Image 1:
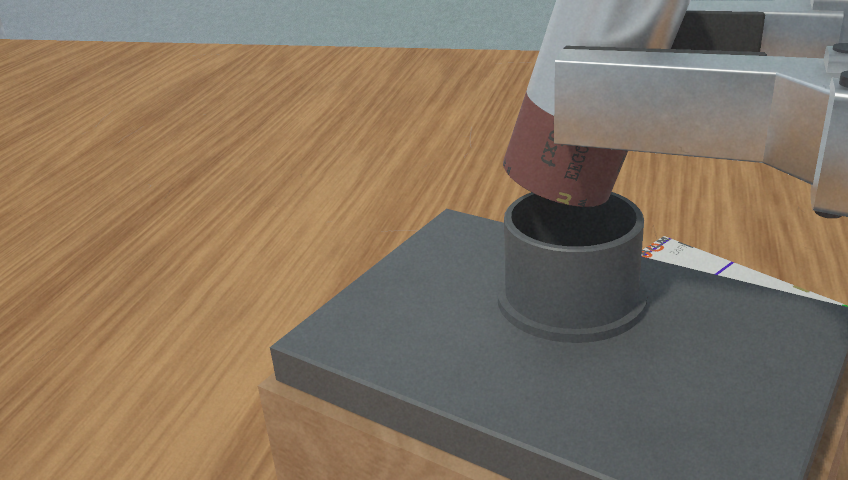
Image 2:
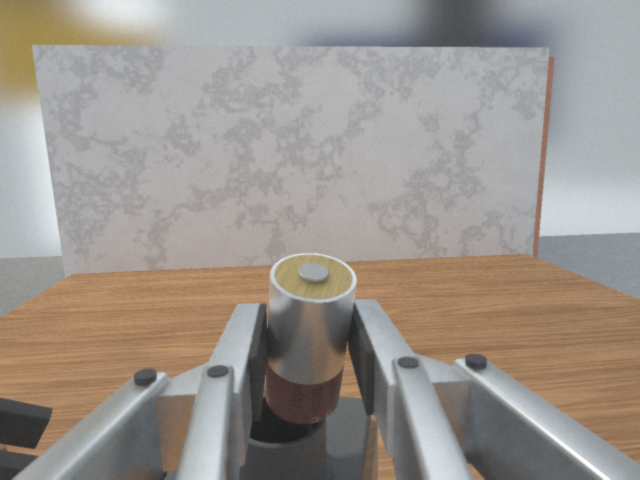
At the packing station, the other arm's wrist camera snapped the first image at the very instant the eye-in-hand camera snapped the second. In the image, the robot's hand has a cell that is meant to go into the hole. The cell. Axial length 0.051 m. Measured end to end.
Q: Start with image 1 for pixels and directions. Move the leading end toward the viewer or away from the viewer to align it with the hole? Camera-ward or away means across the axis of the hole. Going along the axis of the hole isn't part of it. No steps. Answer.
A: toward
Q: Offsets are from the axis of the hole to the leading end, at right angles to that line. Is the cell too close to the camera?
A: No.
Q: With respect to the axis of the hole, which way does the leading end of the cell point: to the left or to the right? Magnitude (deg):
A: left, 18 degrees
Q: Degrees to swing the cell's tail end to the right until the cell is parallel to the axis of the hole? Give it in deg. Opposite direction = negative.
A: -18
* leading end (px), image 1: [555, 179]
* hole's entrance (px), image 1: [573, 215]
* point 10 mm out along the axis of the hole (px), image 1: [574, 175]
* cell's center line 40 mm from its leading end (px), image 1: [617, 13]
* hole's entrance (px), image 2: [280, 416]
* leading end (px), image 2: [302, 393]
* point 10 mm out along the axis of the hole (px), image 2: [279, 389]
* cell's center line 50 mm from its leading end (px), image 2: [313, 274]
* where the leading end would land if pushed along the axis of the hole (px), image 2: [302, 405]
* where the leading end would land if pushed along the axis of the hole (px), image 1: [555, 197]
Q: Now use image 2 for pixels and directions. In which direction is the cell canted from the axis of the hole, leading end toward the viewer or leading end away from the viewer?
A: away
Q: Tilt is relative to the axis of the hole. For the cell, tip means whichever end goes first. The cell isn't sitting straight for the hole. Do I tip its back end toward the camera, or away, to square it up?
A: Away
